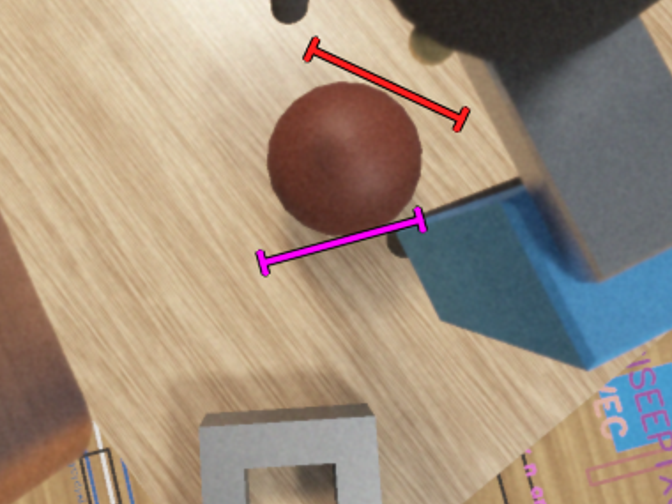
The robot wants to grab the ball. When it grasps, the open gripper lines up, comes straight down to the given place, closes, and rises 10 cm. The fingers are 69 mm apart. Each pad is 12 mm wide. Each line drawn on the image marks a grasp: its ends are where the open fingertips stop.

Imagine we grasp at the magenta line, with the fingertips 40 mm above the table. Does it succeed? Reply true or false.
false
